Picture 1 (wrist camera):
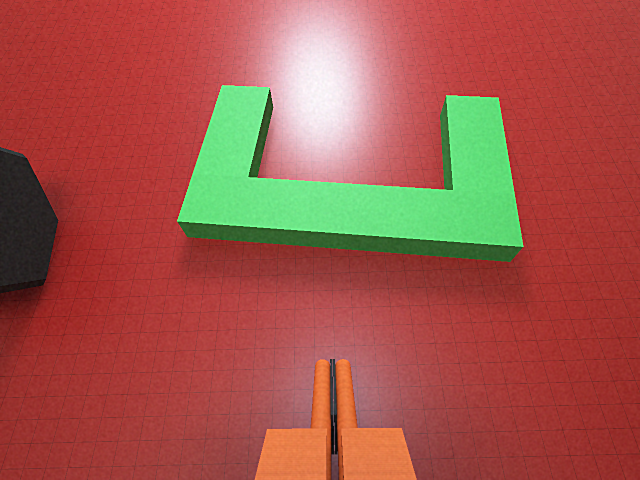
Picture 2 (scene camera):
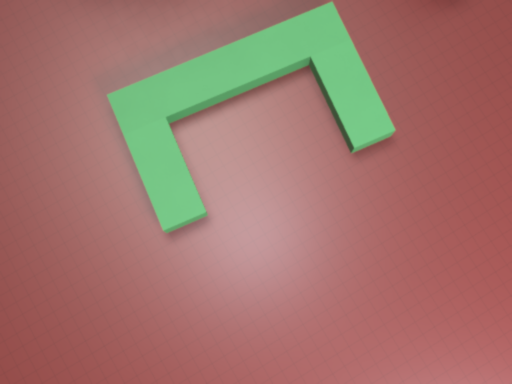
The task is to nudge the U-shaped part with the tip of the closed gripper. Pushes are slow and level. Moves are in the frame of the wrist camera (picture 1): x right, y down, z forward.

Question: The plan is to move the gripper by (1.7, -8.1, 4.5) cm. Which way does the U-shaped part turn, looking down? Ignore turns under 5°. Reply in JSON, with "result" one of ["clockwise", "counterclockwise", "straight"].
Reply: {"result": "counterclockwise"}
